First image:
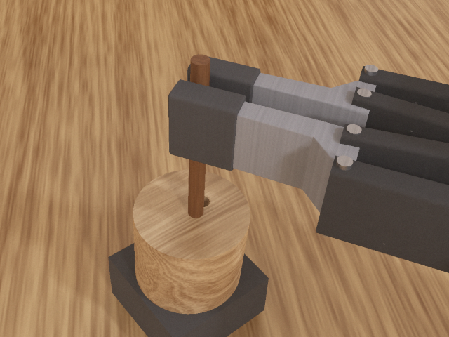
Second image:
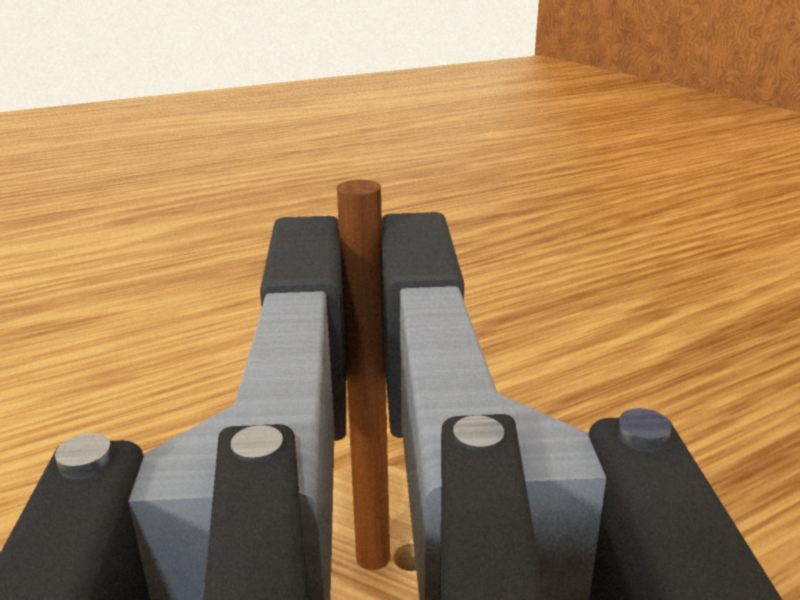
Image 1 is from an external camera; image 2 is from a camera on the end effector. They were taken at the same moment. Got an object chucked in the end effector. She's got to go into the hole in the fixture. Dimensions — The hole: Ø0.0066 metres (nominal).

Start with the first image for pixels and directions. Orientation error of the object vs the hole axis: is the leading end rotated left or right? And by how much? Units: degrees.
2° right

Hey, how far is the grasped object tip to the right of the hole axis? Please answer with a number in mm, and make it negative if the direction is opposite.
-2.1

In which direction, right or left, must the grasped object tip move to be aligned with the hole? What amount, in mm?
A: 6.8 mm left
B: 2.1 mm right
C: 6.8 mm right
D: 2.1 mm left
B

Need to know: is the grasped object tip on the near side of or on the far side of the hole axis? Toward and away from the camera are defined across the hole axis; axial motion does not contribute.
Near side

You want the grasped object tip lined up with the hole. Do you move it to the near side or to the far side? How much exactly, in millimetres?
6.8 mm to the far side

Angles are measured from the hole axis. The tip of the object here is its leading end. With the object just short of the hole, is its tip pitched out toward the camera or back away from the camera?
Out toward the camera

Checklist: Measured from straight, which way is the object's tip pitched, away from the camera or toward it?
The tip is pitched 2° toward the camera.
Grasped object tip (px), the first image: [195, 212]
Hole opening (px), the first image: [201, 200]
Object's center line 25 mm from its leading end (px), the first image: [197, 167]
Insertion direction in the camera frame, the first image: [-0.08, 0.70, 0.71]
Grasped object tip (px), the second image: [373, 557]
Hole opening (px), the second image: [411, 555]
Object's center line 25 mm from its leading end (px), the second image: [369, 450]
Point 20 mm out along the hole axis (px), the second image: [408, 474]
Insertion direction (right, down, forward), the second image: [0.03, 0.87, 0.50]
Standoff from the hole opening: 0.3 mm
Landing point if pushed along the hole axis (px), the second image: [373, 558]
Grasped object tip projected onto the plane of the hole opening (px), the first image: [195, 212]
